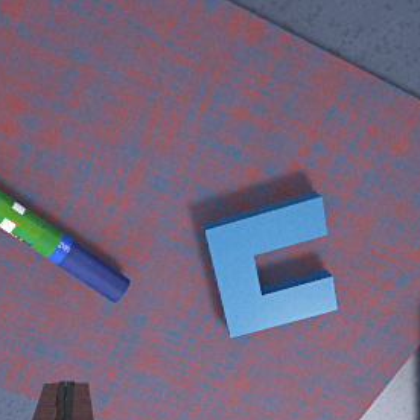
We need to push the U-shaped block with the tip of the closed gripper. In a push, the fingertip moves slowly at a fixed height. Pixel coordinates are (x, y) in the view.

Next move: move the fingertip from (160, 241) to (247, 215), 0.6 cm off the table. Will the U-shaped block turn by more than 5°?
Yes.
